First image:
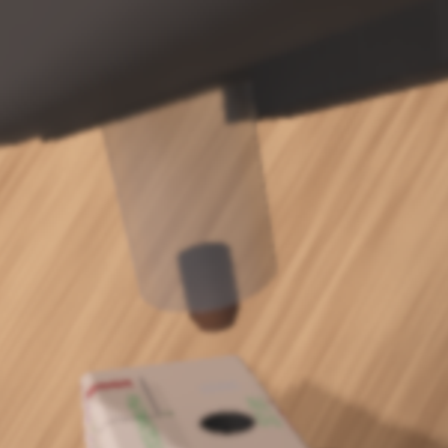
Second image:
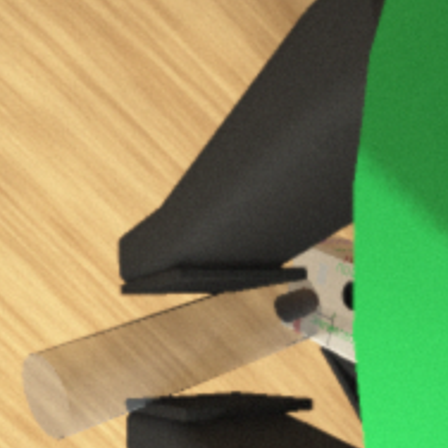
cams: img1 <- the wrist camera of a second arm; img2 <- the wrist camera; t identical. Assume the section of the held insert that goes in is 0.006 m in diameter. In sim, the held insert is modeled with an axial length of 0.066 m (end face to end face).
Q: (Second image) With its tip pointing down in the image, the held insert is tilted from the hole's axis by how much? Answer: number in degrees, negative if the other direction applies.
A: -12
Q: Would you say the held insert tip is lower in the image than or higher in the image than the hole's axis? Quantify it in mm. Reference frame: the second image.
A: 0 mm
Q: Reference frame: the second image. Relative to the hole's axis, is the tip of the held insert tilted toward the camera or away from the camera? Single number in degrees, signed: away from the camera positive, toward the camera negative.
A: 1
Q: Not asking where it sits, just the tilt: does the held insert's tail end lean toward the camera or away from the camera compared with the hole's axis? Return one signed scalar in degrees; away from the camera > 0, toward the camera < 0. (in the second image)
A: -1
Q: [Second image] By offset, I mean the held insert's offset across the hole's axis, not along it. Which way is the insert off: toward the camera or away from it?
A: Away from the camera, 1 mm.
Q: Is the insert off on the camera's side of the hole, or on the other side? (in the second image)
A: the other side
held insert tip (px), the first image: (217, 323)
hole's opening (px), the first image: (227, 422)
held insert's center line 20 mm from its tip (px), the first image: (183, 148)
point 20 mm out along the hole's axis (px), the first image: (224, 254)
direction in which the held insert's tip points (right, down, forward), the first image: [0.19, 0.80, 0.58]
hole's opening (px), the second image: (353, 295)
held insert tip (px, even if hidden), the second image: (311, 298)
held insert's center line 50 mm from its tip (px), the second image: (123, 368)
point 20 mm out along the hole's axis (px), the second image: (288, 299)
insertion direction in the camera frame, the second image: [0.88, -0.08, 0.47]
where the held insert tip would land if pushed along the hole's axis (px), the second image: (348, 296)
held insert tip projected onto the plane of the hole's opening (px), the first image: (219, 418)
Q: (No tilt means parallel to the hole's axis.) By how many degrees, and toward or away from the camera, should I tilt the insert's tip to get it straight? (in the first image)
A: 8 degrees, toward the camera.
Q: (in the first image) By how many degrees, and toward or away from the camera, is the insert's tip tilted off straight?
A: 8 degrees, away from the camera.
